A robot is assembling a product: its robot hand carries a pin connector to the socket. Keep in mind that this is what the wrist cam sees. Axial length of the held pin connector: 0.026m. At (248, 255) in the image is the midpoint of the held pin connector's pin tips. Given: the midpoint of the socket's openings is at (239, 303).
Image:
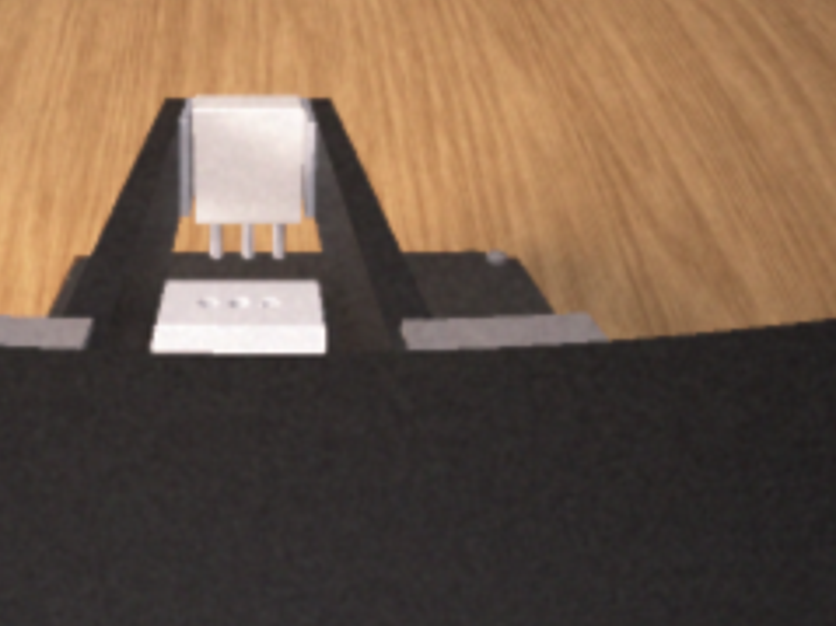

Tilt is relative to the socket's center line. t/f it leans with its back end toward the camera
true
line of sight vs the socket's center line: 63°
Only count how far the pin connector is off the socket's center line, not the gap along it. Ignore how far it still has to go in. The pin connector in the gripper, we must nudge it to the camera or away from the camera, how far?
To the camera, 3.2 mm.
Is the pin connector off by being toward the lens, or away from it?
Away from the lens, 3.2 mm.
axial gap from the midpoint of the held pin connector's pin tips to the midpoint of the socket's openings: 7.1 mm
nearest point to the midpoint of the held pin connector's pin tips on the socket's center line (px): (239, 263)
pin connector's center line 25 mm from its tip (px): (247, 111)
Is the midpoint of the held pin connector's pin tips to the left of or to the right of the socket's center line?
right
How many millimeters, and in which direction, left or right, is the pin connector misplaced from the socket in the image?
1.4 mm, right
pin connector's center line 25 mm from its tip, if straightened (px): (248, 105)
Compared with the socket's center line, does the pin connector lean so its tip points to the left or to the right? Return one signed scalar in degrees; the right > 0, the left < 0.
0
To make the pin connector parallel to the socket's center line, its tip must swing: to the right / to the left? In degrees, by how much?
0°
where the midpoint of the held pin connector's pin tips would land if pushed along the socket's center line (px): (247, 294)
